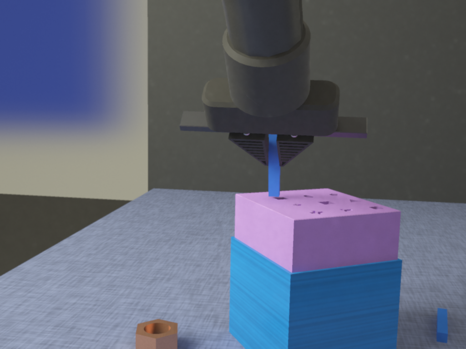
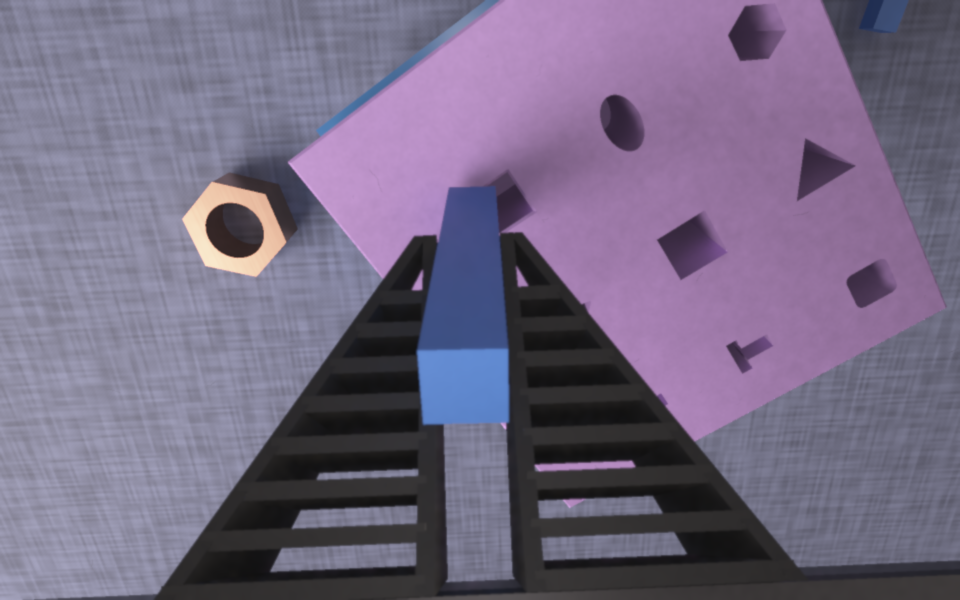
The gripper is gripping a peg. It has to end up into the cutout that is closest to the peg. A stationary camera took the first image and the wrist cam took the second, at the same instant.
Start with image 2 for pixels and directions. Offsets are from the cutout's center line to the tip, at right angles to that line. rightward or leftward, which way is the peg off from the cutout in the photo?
leftward
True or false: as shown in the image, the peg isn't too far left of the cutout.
False
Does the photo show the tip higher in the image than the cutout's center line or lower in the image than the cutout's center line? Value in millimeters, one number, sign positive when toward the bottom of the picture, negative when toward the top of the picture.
0.1
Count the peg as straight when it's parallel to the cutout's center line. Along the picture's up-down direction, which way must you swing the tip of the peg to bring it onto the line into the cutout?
Downward
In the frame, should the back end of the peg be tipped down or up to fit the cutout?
up
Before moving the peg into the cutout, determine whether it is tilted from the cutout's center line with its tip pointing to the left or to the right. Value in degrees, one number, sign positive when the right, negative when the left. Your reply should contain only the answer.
1
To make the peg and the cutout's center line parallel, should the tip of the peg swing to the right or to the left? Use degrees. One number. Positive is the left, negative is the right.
1
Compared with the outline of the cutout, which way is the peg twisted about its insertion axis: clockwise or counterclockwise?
It's twisted clockwise.
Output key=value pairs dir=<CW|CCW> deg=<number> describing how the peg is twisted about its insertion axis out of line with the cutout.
dir=CW deg=33
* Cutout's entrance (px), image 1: (280, 198)
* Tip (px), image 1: (274, 195)
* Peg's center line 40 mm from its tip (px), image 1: (274, 145)
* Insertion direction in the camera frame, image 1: [-0.02, 0.99, 0.15]
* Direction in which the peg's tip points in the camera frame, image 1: [0.01, 0.98, 0.18]
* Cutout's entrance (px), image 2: (500, 205)
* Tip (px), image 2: (472, 209)
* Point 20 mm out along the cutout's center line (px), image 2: (507, 238)
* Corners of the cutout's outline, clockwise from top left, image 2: (467, 199), (507, 172), (533, 211), (494, 237)
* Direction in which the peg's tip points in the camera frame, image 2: [0.00, -0.43, 0.90]
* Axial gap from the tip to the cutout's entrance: 2.0 mm
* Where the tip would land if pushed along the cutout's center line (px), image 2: (472, 206)
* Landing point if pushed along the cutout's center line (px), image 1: (274, 197)
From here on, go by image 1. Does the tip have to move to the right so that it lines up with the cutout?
Yes
